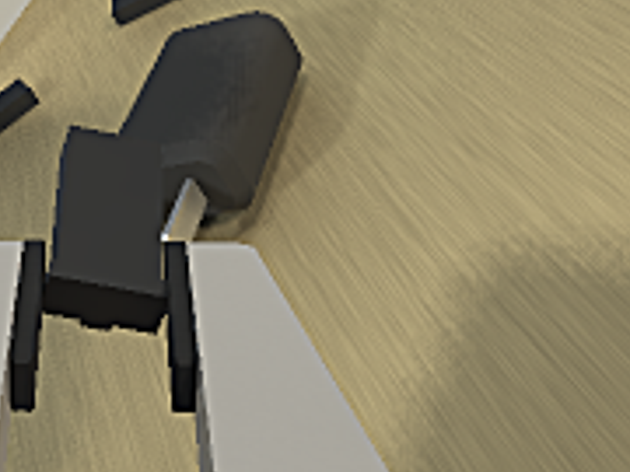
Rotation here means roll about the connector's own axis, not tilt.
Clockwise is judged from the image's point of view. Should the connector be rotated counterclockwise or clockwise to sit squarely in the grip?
counterclockwise
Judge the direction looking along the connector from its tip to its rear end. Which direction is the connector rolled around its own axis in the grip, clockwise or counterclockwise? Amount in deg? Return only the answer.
counterclockwise, 13 deg
